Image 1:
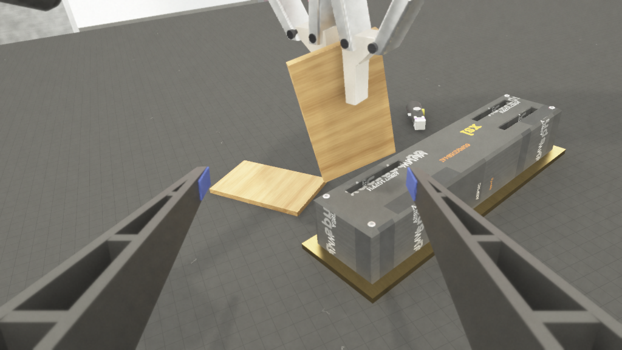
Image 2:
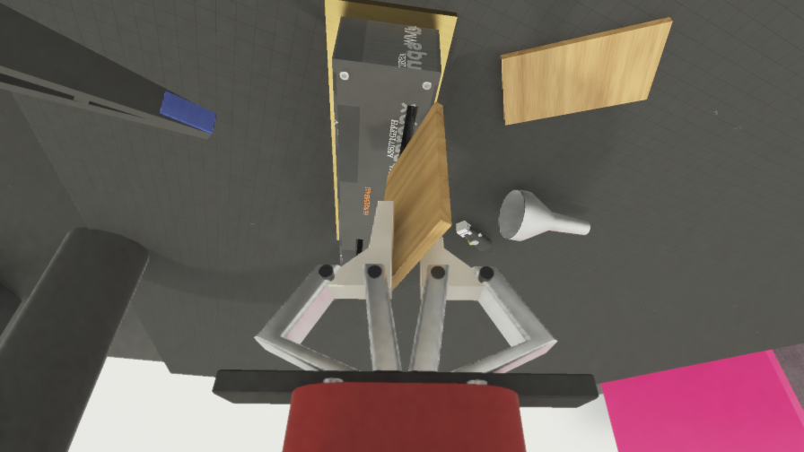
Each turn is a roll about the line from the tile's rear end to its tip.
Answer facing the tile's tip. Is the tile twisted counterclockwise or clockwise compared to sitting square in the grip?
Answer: counterclockwise
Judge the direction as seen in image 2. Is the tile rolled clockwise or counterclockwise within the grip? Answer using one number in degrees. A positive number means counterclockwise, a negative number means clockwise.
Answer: -29
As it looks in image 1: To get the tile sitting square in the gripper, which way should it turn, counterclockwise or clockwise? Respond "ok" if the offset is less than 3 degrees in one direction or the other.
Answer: counterclockwise
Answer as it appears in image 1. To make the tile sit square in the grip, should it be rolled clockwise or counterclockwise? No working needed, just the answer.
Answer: counterclockwise
